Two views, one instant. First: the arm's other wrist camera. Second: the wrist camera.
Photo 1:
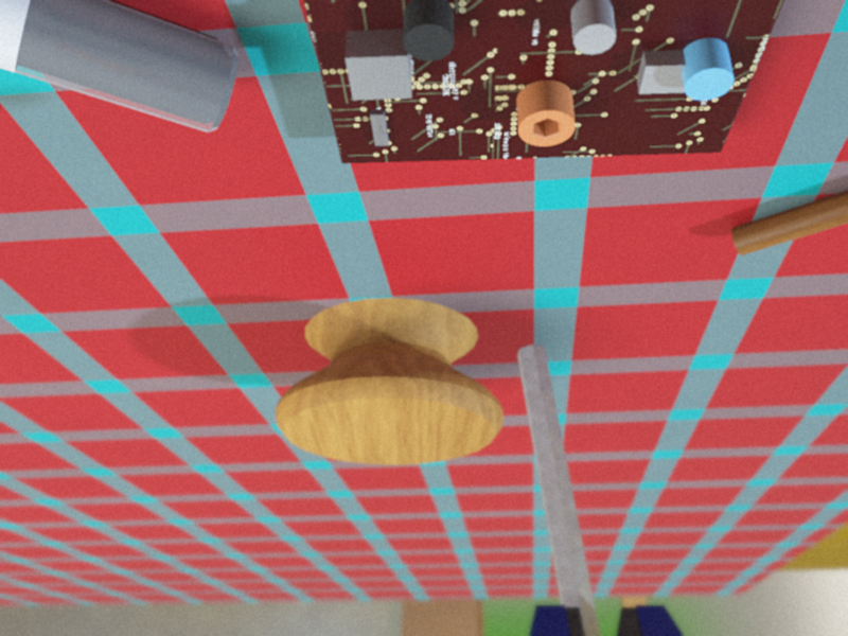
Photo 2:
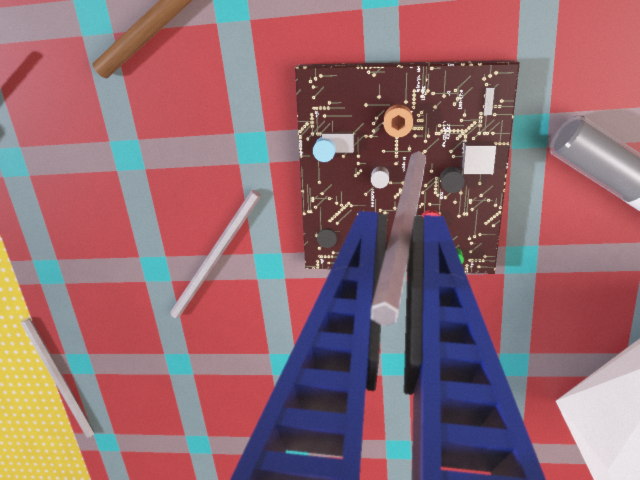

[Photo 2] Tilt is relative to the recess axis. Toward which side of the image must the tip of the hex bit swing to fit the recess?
Left

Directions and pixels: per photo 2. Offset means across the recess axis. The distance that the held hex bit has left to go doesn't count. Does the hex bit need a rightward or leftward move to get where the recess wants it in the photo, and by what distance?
Leftward, 4.5 mm

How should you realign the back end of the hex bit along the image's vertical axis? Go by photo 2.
Tilt it up

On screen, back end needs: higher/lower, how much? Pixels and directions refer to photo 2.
Higher, 3.1°

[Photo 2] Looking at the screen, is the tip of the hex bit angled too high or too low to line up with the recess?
Too high
